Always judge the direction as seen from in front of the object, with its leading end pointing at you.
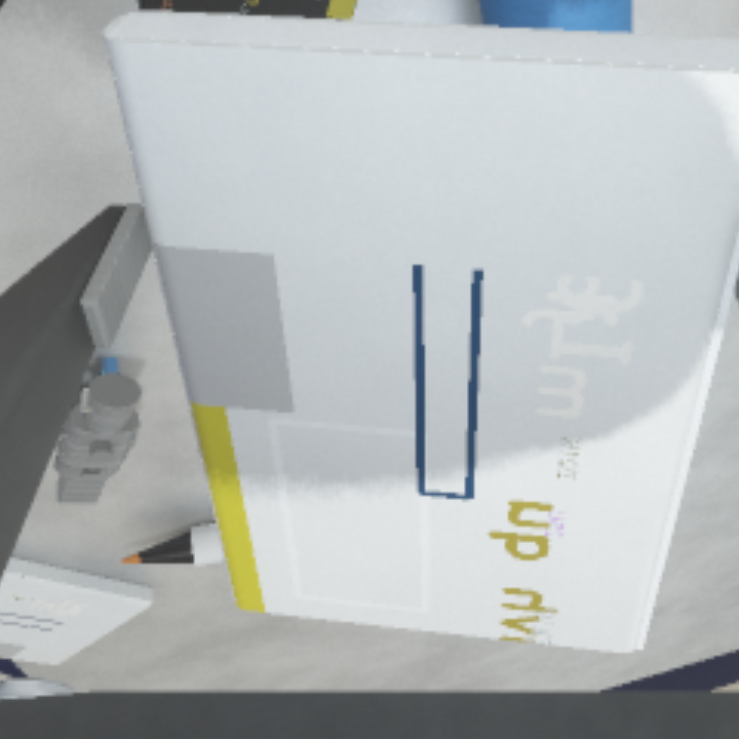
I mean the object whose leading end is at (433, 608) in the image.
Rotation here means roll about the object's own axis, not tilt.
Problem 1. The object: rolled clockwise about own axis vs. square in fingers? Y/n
no
